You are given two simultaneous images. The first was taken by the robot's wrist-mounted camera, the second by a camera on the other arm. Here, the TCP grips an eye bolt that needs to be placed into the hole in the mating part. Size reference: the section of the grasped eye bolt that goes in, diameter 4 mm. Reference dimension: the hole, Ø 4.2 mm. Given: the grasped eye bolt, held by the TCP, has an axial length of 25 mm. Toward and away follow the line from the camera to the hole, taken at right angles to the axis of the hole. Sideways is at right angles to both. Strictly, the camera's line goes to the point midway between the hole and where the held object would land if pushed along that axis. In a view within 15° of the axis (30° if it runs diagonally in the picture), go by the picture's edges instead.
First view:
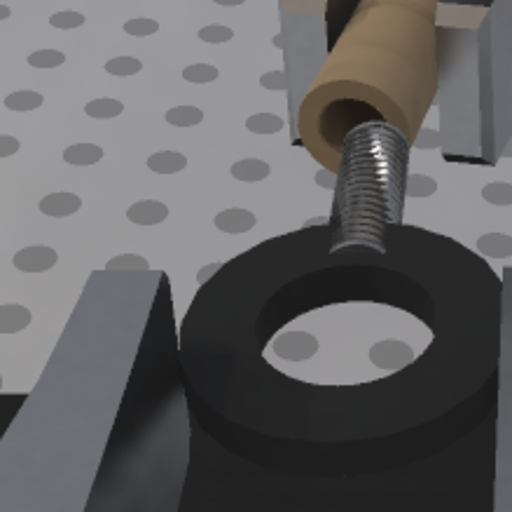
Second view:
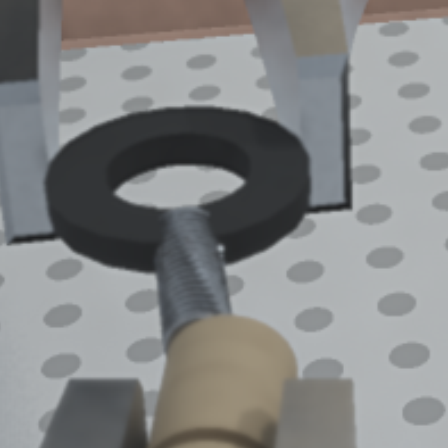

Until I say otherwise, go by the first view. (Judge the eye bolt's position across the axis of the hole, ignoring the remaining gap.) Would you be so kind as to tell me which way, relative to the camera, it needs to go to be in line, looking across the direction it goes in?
Away from the camera
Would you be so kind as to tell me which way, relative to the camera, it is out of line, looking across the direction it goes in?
Toward the camera
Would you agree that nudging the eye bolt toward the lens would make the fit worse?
Yes
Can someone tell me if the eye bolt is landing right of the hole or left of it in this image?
It's landing right of it.
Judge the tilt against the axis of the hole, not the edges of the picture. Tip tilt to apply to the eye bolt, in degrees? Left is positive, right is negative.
-10°
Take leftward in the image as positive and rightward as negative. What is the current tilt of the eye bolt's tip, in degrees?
10°
